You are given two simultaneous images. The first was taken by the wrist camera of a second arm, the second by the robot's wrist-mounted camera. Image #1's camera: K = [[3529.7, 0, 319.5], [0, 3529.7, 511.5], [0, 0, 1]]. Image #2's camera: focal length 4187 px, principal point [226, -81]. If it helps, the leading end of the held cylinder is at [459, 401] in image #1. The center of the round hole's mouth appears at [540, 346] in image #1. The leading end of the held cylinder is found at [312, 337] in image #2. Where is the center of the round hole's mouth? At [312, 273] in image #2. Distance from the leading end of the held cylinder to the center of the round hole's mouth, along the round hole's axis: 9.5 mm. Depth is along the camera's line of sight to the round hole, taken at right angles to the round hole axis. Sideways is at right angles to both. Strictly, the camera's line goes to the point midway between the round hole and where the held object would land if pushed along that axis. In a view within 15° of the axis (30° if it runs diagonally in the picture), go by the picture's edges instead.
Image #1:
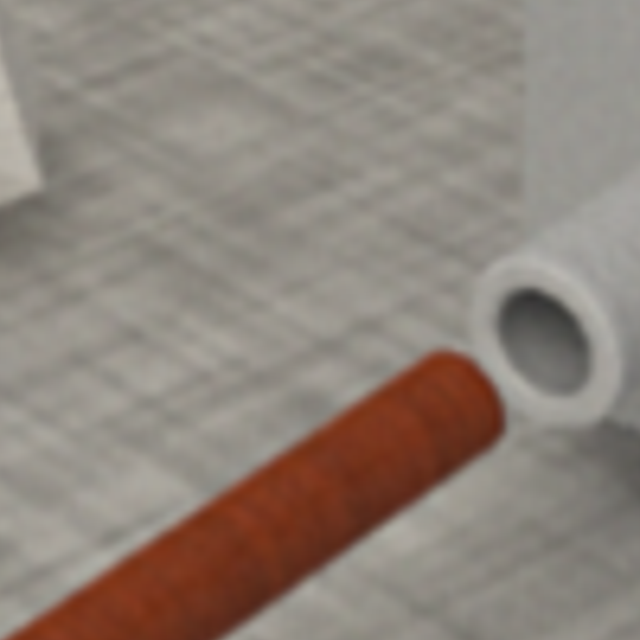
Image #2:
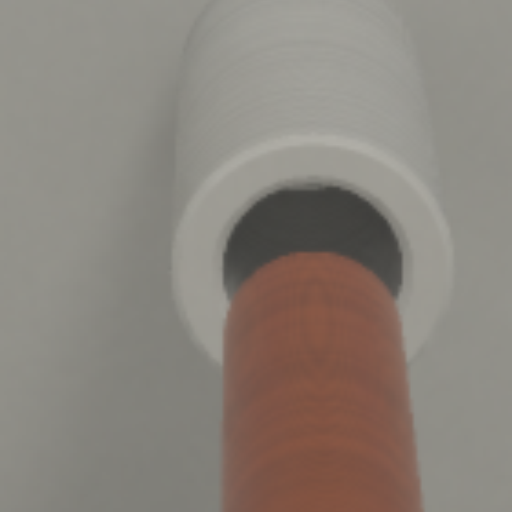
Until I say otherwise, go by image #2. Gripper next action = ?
It's lined up and straight, so slide it straight in.
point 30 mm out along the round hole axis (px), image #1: [278, 529]
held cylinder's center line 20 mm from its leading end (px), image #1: [280, 525]
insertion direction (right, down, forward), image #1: [0.64, -0.45, 0.63]
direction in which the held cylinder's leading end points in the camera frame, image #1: [0.64, -0.45, 0.62]
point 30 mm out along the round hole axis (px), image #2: [327, 494]
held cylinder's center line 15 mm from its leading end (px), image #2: [318, 449]
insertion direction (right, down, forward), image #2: [0.00, -0.23, 0.97]
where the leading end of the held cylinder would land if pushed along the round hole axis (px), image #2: [309, 274]
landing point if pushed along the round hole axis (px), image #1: [538, 346]
